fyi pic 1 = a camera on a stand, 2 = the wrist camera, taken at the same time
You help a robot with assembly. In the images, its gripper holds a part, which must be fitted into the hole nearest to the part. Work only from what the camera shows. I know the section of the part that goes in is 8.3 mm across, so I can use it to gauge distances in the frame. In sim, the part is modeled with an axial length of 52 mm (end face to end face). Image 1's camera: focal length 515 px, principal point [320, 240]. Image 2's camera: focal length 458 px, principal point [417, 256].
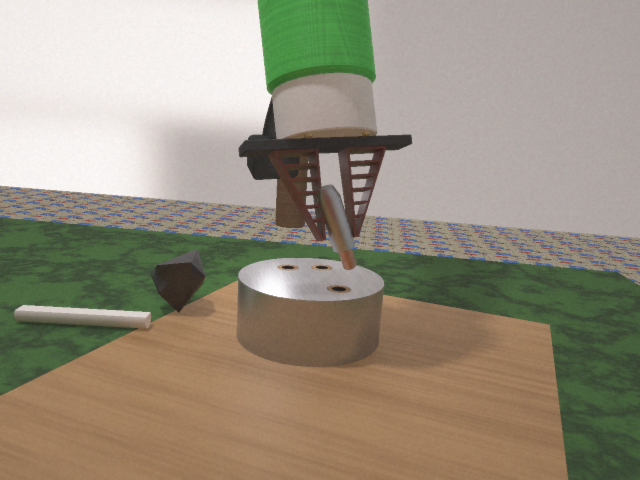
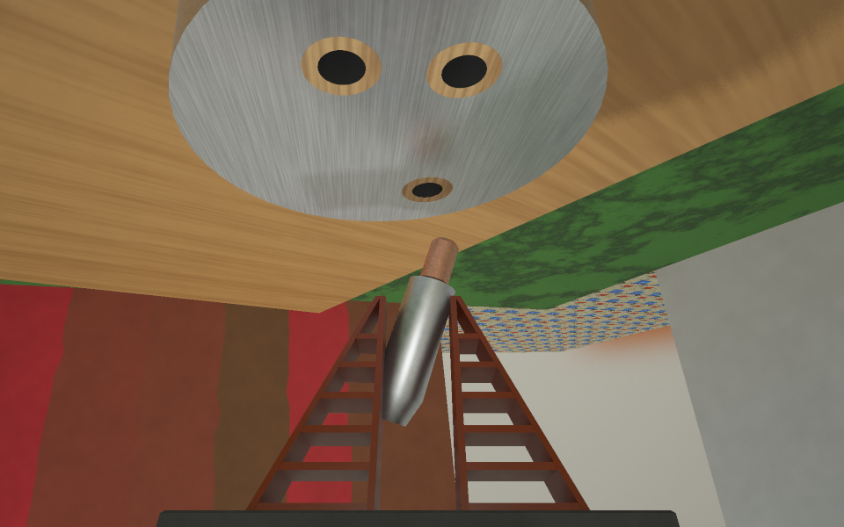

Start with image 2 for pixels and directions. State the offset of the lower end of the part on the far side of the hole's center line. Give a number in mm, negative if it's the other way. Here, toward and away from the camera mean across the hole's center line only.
5.4
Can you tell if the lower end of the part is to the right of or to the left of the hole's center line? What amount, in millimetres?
3.9 mm right
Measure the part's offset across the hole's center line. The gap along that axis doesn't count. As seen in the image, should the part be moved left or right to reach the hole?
Left
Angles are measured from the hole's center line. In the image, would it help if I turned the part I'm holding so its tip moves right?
No
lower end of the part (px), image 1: [350, 267]
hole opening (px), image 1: [339, 289]
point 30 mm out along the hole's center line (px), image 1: [342, 241]
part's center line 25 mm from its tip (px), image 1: [338, 230]
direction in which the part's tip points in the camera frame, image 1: [0.29, 0.89, 0.34]
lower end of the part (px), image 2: [446, 241]
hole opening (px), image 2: [427, 190]
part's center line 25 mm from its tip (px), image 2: [420, 322]
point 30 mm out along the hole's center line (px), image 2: [437, 287]
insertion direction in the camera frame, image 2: [-0.08, -0.93, 0.35]
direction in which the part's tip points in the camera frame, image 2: [0.30, -0.90, 0.32]
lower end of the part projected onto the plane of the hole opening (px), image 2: [441, 197]
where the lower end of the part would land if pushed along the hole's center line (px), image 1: [348, 291]
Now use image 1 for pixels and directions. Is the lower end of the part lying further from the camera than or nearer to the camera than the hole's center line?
nearer
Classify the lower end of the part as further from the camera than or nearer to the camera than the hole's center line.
nearer
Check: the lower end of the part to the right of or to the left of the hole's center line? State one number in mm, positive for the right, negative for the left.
6.0
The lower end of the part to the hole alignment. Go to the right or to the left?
left
